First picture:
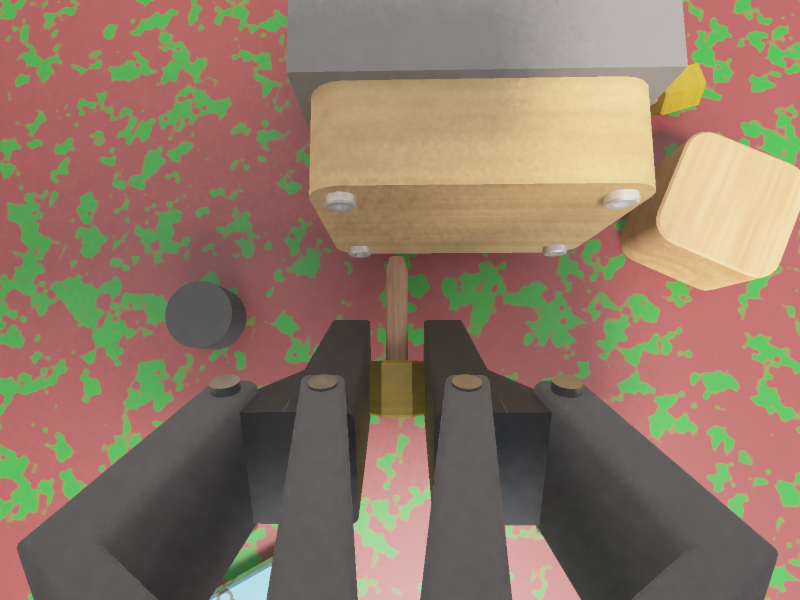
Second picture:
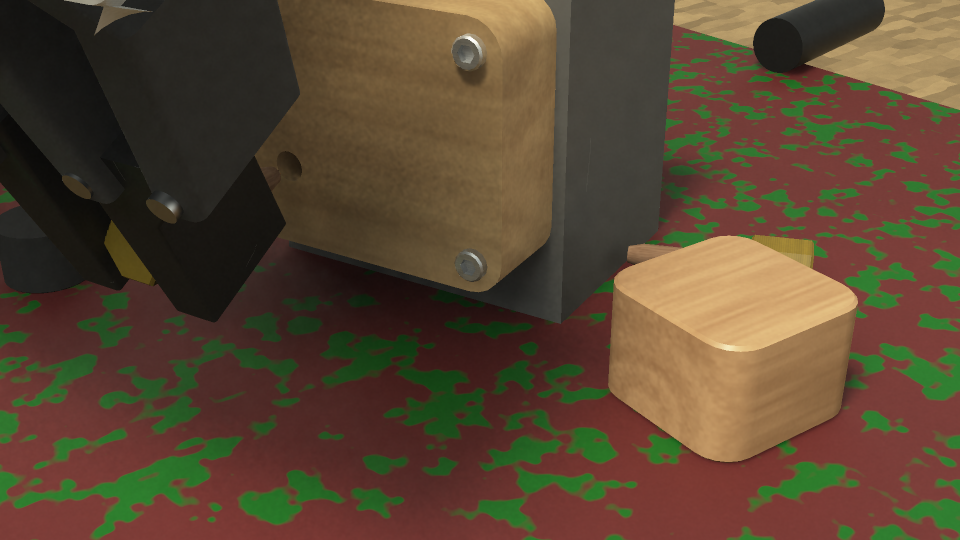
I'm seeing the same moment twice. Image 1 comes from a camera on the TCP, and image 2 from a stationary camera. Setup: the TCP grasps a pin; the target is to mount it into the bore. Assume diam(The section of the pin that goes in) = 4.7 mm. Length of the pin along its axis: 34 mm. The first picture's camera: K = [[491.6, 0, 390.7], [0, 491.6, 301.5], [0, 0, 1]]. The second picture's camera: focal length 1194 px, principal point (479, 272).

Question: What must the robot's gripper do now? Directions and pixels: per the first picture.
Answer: It's lined up and straight, so slide it straight in.

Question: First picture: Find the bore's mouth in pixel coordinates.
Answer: (396, 238)

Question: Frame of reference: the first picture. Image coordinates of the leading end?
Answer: (396, 257)

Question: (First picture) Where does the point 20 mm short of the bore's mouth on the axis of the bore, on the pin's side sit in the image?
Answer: (396, 327)

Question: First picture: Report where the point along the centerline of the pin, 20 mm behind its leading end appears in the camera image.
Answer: (397, 347)

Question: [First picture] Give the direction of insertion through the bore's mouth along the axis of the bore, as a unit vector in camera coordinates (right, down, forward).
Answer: [0.00, -0.99, 0.13]

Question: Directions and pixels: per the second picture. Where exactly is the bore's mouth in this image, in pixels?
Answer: (289, 166)

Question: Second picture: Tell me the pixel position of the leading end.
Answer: (273, 175)

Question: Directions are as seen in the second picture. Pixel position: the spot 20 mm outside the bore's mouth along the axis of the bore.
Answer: (213, 206)

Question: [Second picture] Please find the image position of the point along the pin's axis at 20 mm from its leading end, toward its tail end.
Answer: (195, 217)

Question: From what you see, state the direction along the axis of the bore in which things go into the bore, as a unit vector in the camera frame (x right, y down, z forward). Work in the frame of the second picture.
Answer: [0.51, -0.40, 0.76]

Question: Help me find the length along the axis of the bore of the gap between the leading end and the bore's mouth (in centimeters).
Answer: 0.44

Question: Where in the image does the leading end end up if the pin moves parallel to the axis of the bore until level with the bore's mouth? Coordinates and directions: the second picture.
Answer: (289, 166)

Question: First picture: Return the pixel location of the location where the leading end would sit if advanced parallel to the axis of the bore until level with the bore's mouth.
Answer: (396, 238)
